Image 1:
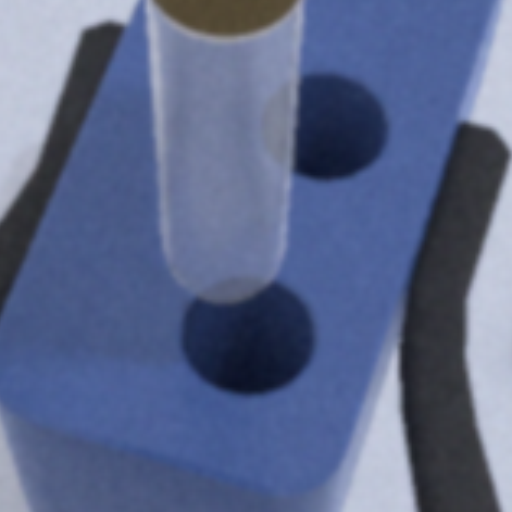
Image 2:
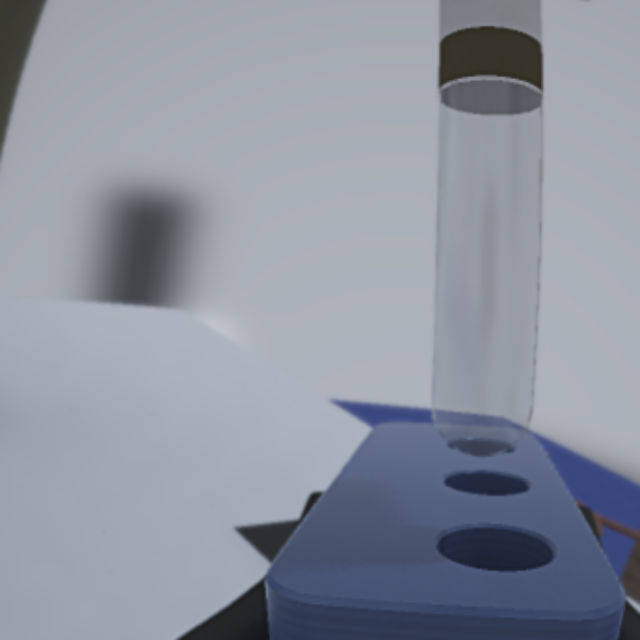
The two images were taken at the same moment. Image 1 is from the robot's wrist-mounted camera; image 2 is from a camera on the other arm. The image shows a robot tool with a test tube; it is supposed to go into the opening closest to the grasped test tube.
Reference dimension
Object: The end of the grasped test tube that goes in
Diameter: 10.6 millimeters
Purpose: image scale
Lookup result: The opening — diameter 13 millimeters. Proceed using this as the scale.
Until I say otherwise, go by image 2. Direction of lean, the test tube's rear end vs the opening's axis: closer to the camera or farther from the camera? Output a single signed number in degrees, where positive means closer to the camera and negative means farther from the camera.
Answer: 0
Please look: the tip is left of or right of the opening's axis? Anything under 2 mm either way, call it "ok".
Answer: Left
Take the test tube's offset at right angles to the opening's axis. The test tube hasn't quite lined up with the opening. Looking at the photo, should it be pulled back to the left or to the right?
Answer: It should be pulled back to the right.
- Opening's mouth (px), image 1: (248, 332)
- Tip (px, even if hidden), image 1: (223, 271)
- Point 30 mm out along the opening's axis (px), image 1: (256, 145)
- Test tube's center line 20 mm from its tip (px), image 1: (224, 136)
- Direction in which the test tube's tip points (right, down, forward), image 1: [-0.02, 0.34, 0.94]
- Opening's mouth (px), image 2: (495, 545)
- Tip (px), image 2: (479, 454)
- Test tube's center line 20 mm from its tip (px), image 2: (488, 261)
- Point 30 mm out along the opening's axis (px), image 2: (513, 263)
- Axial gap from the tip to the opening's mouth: 10.0 mm
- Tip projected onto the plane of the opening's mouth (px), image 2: (473, 544)
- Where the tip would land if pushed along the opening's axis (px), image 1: (223, 325)
